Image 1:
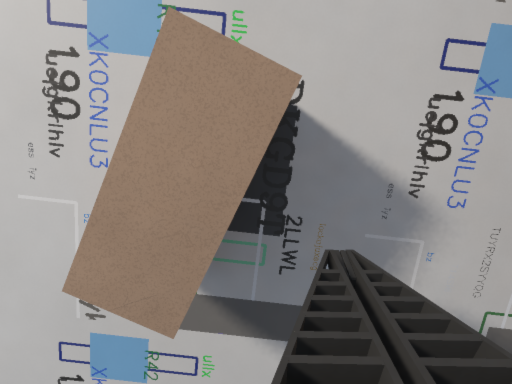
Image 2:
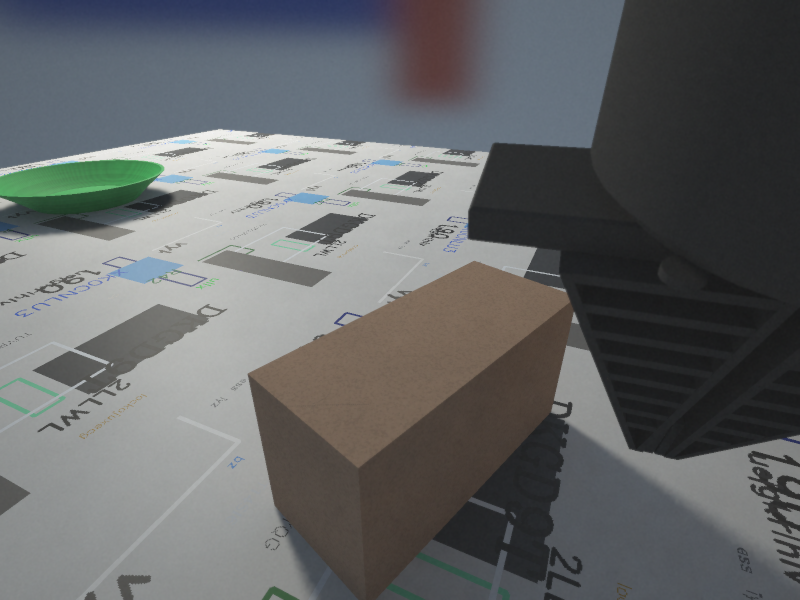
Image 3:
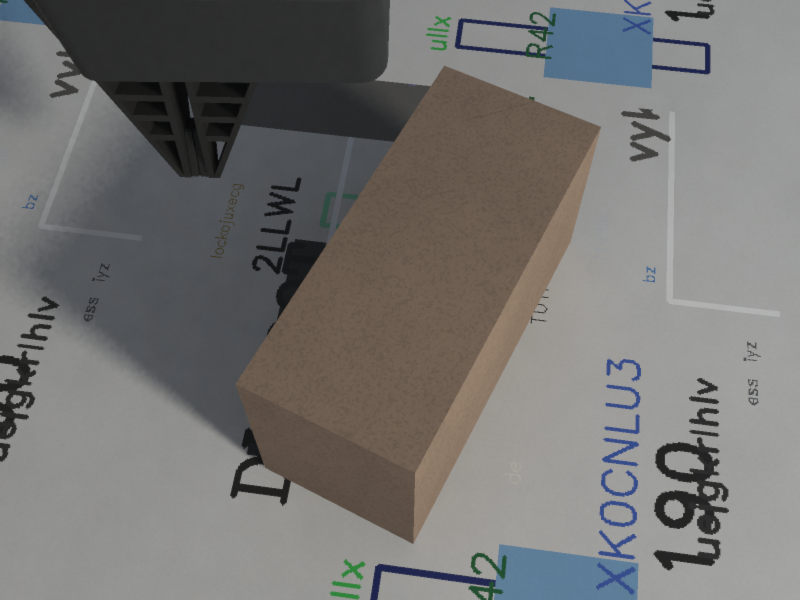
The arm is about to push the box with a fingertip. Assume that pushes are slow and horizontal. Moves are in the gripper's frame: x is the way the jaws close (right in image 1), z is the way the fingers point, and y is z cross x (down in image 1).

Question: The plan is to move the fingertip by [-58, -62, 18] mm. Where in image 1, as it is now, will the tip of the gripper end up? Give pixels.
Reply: [171, 68]

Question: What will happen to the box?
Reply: It slides, and turns counterclockwise by about 40° (seen from above).

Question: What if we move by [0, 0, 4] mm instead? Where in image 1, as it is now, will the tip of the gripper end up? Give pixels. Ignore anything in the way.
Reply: [336, 249]

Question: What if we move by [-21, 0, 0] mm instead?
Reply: [281, 254]

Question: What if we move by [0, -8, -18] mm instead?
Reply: [356, 276]

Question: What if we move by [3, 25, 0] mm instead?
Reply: [336, 304]
